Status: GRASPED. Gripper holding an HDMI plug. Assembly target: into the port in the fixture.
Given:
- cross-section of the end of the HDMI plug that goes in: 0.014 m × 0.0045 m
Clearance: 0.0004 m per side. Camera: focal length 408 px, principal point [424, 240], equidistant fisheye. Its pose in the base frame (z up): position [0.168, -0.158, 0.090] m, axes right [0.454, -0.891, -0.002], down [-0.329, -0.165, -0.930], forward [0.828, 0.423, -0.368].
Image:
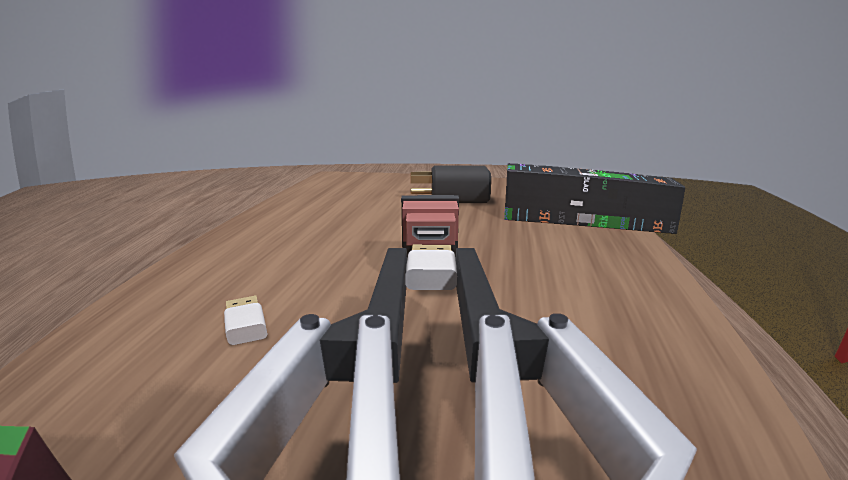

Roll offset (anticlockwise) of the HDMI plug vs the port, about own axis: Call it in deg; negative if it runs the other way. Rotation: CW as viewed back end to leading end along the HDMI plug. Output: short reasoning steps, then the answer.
Across its leading end, its midline runs from [412, 250] to [450, 250]
Matched to the port, that would run from [412, 250] to [450, 250]
So it's rolled about 0°
Answer: 0
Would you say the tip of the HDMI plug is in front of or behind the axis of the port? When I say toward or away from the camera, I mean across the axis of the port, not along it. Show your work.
Leading end at [431, 250], port at [430, 233]
Gap along the axis ≈ 21.6 mm
Pushed straight in, it lands at [430, 230]
Its miss has a component of 3.0 px toward the viewer
Scale that way ≈ 2.22 px/mm
Offset = 3.0 / 2.22 = 1.4 mm
Answer: in front
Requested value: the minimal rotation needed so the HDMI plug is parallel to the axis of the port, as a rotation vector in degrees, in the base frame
[1, -3, 1]
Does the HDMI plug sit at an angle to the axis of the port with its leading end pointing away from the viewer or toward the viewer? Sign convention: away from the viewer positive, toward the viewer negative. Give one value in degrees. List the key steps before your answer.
Leading end at [431, 250]
20 mm back along its center line: [431, 271]
If it were straight, that would be at [432, 274]
The difference has a component of 2.8 px toward the viewer
At about 2.74 px/mm, that's 2.8 / 2.74 = 1.0 mm
Its back end leans asin(1.0 / 20) = 3° that way, so its leading end points away from the viewer
Answer: +3
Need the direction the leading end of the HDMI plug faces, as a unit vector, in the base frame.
[0.90, 0.43, -0.05]
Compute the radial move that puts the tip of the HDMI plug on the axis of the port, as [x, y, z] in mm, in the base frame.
[0.0, 0.0, -1.3]
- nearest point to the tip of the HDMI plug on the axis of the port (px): [431, 253]
